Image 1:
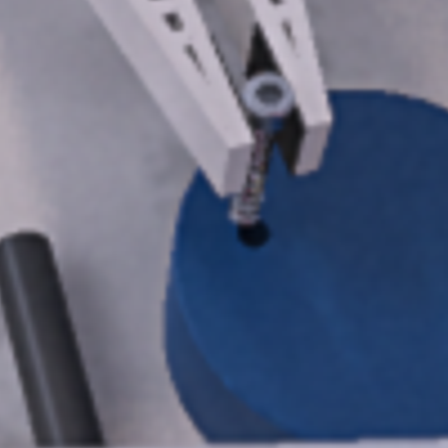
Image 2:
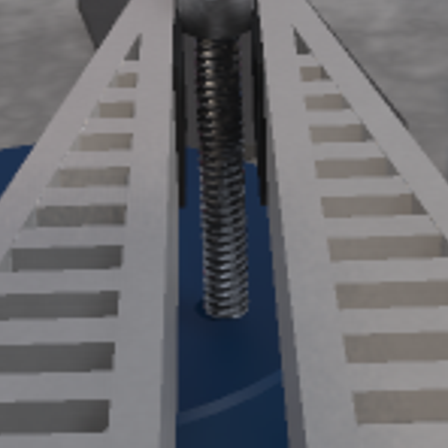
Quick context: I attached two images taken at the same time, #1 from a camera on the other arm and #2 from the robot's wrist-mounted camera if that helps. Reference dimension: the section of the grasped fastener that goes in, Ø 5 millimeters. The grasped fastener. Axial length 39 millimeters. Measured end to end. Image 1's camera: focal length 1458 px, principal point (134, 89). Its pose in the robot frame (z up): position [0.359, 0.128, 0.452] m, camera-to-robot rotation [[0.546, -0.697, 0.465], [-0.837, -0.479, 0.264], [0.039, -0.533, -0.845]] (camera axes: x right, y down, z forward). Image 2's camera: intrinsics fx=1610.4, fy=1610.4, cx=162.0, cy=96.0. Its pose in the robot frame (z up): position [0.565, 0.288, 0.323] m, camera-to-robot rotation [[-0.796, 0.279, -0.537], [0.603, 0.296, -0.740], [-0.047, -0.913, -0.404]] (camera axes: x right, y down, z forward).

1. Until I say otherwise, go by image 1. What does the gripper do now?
Shift the grasped fastener 0.2 cm right and 0.2 cm toward the camera. Then guide it straight in.
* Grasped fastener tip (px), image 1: (243, 212)
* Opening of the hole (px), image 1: (253, 232)
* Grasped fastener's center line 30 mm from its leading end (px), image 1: (263, 122)
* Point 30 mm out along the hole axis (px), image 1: (274, 145)
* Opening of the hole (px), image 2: (220, 307)
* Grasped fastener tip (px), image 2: (226, 309)
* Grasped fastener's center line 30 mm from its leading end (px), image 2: (217, 58)
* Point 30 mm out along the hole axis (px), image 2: (211, 61)
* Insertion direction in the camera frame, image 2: [0.05, 0.91, 0.40]
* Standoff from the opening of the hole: 0.2 cm
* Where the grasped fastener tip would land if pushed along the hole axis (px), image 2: (227, 323)
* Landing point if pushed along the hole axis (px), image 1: (242, 217)
